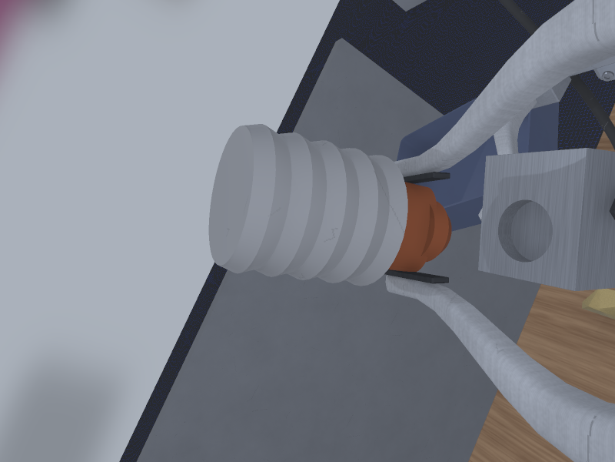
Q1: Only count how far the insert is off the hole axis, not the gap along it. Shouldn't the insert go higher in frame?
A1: Yes
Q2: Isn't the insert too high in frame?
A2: No
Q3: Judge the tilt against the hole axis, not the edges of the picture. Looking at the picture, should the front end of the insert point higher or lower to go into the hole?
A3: higher
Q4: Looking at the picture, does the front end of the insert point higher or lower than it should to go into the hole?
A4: lower
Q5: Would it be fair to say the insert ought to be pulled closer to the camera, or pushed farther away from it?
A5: pulled
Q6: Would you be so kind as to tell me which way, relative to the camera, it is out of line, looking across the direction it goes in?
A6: Away from the camera
